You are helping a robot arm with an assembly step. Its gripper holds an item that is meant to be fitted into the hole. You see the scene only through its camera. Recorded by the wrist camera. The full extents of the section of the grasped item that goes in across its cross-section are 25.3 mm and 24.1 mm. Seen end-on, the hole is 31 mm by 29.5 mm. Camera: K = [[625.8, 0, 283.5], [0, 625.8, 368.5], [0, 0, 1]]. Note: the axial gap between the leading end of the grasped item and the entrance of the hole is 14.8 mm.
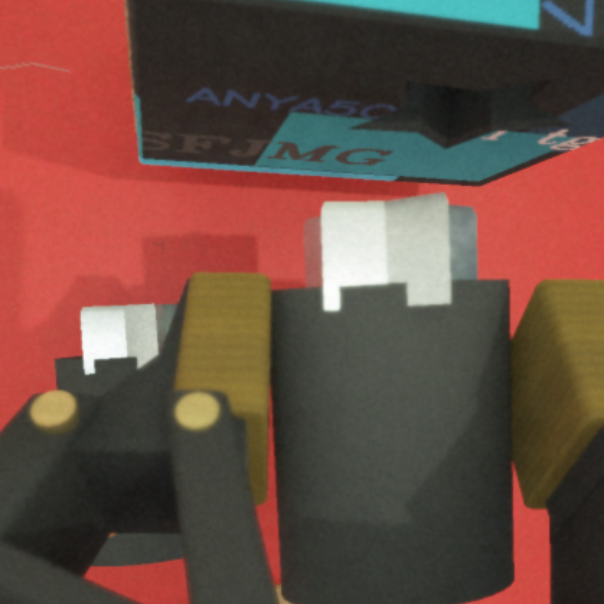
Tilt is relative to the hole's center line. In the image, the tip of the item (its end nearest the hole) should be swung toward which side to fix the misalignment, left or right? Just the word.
right

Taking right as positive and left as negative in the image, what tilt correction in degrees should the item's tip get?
4°

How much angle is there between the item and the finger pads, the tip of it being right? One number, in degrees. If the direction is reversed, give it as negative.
-4

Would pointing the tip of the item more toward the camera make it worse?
Yes

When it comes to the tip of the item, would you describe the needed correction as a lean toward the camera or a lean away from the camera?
Away

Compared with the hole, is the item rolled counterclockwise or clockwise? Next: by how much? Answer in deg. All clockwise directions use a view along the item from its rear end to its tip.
5° counterclockwise

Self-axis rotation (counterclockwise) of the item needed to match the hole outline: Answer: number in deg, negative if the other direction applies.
-5

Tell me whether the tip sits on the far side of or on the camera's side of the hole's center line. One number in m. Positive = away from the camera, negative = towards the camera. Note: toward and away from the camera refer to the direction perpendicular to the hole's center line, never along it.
-0.0080
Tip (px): (386, 209)
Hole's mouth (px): (464, 115)
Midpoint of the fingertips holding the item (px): (391, 333)
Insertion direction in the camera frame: [0.02, -1.00, -0.08]
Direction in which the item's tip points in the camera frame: [-0.05, -0.99, -0.09]
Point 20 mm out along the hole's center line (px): (459, 252)
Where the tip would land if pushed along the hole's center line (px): (389, 101)
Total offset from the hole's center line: 0.0132 m
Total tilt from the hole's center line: 4°
